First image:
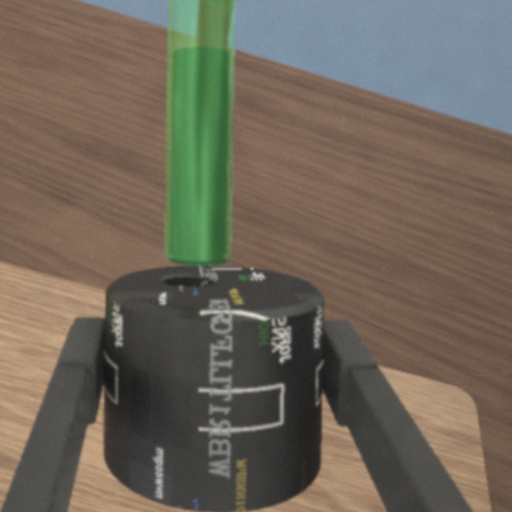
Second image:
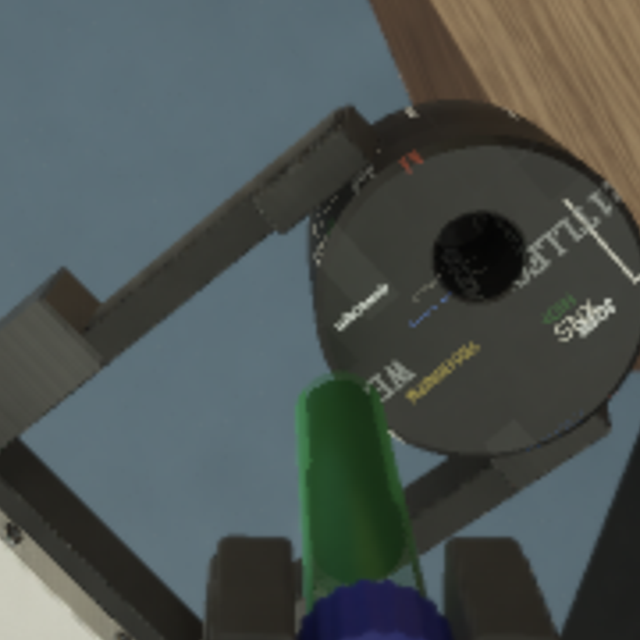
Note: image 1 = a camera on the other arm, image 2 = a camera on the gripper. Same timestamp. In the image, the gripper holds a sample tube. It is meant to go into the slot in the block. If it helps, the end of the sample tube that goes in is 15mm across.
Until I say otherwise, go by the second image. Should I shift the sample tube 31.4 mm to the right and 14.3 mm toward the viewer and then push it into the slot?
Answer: Yes. It's already straight, so go ahead.
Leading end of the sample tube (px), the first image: (197, 260)
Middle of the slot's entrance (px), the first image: (187, 280)
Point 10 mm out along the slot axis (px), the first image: (188, 245)
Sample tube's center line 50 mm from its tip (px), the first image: (201, 38)
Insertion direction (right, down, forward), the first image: [-0.02, 1.00, 0.00]
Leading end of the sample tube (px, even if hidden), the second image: (339, 411)
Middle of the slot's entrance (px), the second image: (480, 257)
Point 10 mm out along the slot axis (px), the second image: (489, 273)
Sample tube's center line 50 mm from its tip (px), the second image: (359, 553)
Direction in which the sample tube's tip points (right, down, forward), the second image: [0.01, -0.23, 0.97]
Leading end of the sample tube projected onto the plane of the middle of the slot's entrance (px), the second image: (335, 386)
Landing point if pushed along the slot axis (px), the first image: (197, 312)
